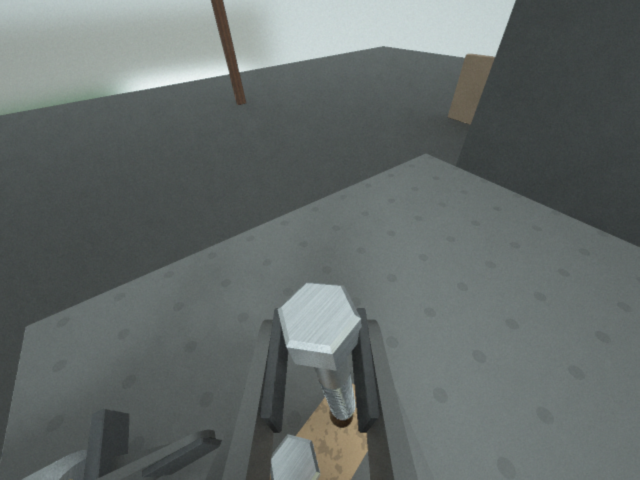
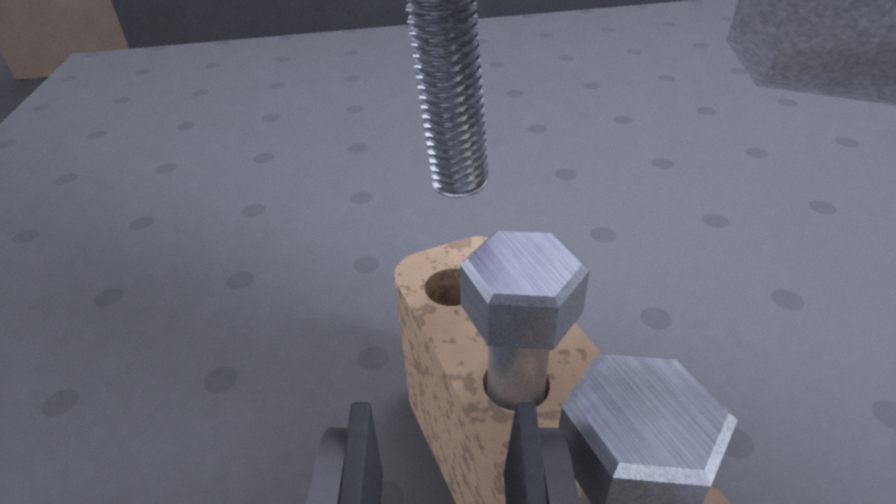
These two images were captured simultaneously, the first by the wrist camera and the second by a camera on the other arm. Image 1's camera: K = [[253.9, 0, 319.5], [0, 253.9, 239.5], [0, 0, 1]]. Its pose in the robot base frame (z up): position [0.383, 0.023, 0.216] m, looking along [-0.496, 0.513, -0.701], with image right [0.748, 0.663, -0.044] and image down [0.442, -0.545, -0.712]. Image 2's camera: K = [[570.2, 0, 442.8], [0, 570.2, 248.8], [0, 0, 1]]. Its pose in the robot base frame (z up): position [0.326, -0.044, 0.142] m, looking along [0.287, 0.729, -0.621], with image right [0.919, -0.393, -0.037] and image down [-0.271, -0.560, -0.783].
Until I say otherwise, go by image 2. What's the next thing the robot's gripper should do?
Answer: Swing the gripped screw's upper end 4° right and 4° to the far side, pivoting on its lower end. Move the gripped screw 2.5 mm left and 1.3 mm to the far side. Then slide it straight in.
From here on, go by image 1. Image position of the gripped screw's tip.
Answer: (342, 404)
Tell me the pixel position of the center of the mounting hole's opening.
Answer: (341, 413)
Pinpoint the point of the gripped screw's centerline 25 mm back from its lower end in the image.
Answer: (337, 386)
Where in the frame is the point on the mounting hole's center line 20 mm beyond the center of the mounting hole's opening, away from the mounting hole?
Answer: (341, 403)
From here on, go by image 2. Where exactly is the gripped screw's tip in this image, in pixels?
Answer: (460, 181)
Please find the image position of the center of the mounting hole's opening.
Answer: (452, 286)
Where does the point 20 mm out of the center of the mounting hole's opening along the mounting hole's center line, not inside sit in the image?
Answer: (449, 219)
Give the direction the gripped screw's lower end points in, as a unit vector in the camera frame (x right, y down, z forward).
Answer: [0.11, 0.73, 0.67]
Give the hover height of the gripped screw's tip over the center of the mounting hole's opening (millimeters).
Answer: 30.2
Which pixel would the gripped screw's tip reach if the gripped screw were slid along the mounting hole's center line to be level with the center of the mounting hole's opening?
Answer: (462, 290)
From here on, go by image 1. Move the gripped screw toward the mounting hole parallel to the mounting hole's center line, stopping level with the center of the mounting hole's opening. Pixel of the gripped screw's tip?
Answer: (341, 419)
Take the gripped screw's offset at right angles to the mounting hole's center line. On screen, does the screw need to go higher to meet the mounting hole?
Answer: Yes
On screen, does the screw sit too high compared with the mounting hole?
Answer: No
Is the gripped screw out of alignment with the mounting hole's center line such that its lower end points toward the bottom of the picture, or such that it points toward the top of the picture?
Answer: down
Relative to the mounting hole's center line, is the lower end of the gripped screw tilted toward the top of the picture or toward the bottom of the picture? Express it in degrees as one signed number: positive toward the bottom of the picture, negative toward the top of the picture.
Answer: 2
